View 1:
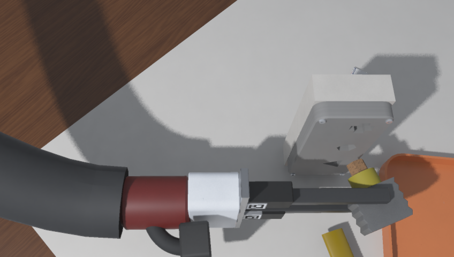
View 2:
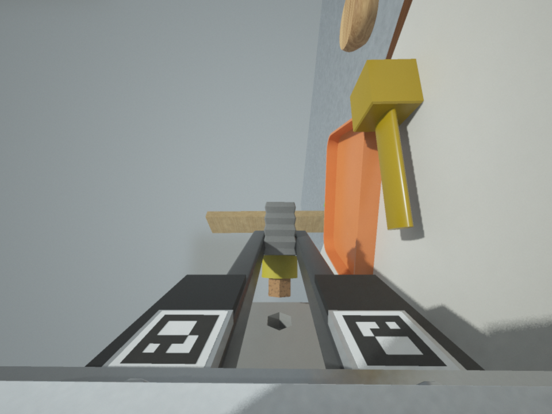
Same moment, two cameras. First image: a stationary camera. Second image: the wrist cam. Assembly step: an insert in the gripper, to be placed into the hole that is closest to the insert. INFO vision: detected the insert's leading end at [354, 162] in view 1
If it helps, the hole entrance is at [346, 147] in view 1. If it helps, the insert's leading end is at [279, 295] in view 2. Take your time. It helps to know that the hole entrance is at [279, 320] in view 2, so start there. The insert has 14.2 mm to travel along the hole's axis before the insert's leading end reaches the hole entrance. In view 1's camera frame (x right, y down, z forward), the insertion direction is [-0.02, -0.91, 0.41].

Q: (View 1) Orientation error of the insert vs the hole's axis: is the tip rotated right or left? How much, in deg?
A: Left, 19°

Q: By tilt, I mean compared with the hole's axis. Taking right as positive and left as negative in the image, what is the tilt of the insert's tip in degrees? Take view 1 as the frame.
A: -19°

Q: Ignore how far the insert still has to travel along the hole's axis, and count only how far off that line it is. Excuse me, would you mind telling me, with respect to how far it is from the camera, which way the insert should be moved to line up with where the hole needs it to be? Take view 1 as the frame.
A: Nearer the camera

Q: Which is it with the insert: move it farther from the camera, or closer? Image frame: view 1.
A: Move it closer to the camera, 2.0 mm.

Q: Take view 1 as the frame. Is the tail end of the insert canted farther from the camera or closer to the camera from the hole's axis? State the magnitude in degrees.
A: Farther, 8°

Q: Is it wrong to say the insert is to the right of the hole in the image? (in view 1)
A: No

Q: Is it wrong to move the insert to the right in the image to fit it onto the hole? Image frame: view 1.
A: Yes
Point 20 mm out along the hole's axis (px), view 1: [349, 168]
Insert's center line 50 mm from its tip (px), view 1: [382, 213]
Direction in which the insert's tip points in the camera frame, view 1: [-0.37, -0.86, 0.35]
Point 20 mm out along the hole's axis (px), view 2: [279, 291]
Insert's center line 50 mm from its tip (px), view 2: [280, 223]
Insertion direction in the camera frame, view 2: [0.01, 1.00, 0.08]
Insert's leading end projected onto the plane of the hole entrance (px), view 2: [279, 315]
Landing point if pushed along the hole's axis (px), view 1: [352, 147]

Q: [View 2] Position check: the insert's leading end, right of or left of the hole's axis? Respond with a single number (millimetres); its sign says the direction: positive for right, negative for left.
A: 0.2
